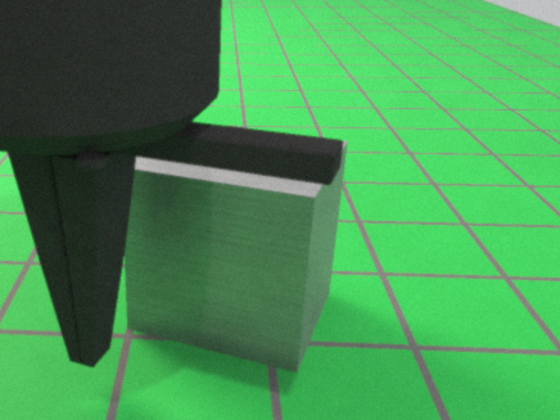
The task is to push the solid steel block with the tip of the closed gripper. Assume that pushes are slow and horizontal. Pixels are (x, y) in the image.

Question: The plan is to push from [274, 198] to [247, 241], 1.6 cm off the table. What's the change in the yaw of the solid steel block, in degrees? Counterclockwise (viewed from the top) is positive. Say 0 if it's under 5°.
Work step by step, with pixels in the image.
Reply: In the image, it goes mostly down.
The center of mass is at [235, 236]. Projected to the push's height, it's at [234, 262].
The push's line passes through the center of mass.
Pushing down, through the center of mass, slides it with almost no turn.
Answer: 0
